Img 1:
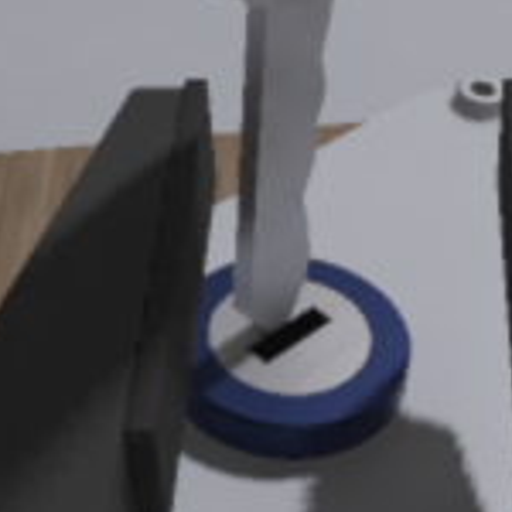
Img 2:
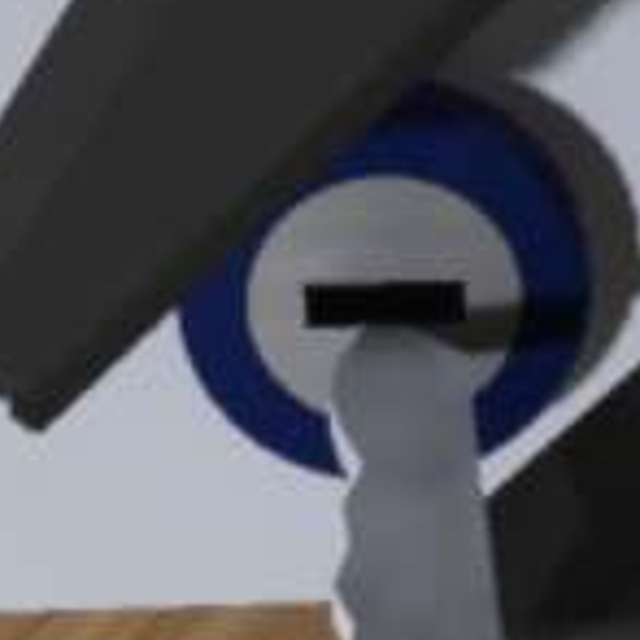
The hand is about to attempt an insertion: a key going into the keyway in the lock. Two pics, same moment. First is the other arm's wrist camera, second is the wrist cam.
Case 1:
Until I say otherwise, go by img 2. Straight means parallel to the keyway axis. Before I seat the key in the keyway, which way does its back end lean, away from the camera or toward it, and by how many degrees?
Away from the camera, by 2 degrees.

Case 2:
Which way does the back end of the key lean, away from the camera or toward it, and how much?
Away from the camera, 2 degrees.

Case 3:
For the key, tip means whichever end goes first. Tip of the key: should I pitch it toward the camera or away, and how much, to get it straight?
Away, 2°

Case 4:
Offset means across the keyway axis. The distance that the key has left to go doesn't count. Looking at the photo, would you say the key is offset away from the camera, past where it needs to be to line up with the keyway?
Yes

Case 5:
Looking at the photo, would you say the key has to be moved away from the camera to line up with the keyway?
No
